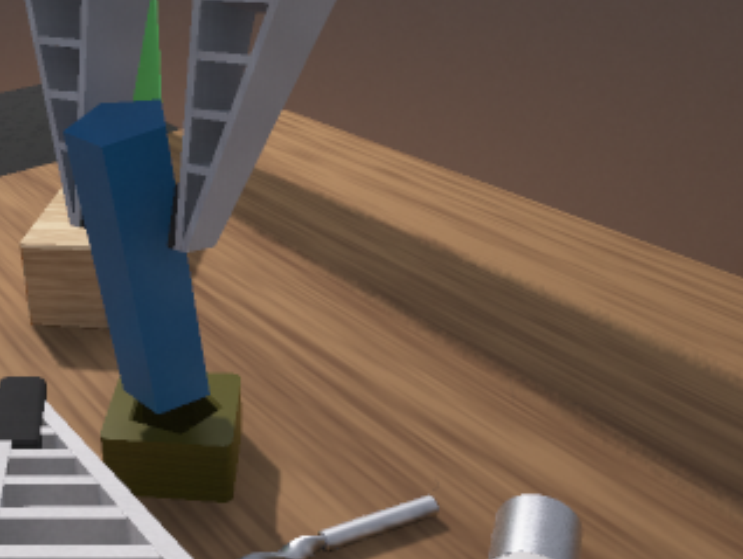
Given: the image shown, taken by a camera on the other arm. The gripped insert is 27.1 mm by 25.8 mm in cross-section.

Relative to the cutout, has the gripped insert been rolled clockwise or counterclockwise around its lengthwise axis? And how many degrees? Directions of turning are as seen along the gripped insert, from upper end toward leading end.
clockwise, 24°

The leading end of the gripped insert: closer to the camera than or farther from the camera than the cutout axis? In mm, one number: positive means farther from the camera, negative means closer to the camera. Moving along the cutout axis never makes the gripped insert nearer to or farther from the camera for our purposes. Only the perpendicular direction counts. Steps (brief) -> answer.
Leading end at [169, 382], cutout at [172, 404]
Gap along the axis ≈ 11.2 mm
Pushed straight in, it lands at [171, 412]
Its miss has a component of 7.6 px closer to the camera
Scale that way ≈ 1.87 px/mm
Offset = 7.6 / 1.87 = 4.1 mm
=> -4.1

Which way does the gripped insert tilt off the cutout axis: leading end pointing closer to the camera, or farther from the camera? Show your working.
If it were straight, the gripped insert would be seen about 56° from end-on
It's seen about 50° from end-on
Its upper end leans 56 - 50 = 6° closer to the camera, so its leading end points farther from the camera
=> farther

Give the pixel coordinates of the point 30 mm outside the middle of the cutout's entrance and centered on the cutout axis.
[168, 322]
